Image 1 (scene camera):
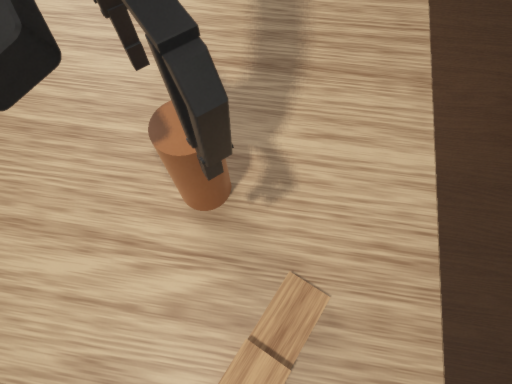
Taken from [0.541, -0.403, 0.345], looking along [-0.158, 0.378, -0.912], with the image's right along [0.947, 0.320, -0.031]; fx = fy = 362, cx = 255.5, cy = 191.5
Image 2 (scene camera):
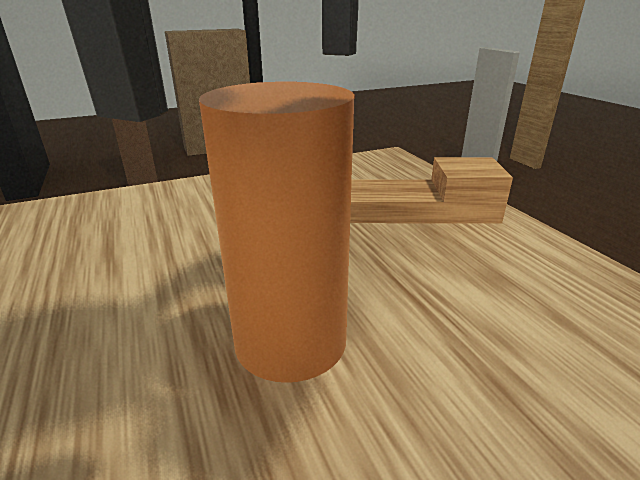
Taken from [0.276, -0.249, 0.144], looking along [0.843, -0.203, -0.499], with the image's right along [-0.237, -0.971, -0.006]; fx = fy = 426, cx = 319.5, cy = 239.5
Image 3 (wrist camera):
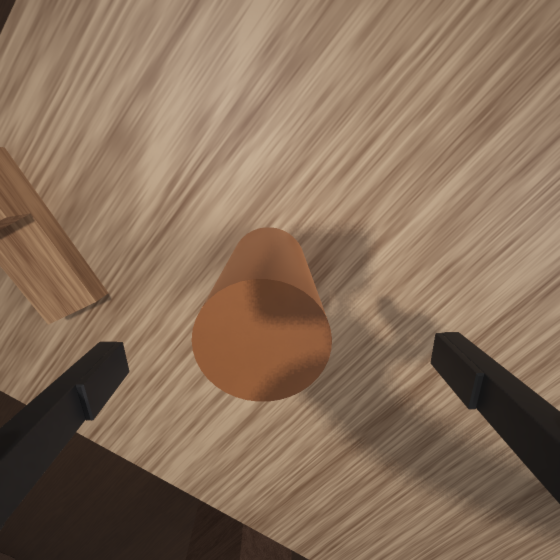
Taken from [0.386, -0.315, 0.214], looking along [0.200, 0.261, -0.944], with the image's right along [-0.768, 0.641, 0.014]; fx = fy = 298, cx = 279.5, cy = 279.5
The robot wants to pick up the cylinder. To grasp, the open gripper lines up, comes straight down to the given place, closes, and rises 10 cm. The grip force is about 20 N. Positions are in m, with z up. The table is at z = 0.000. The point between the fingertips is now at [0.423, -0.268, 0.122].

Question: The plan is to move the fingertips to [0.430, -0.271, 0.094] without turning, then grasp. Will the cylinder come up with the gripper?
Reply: Yes.

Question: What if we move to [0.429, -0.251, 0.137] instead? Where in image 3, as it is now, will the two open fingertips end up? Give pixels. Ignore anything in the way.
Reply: [133, 427] and [467, 418]

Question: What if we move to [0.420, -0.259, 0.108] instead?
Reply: [165, 347] and [435, 340]

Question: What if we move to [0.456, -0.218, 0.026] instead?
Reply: [212, 351] and [362, 347]

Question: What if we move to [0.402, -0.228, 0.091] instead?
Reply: [252, 350] and [481, 343]
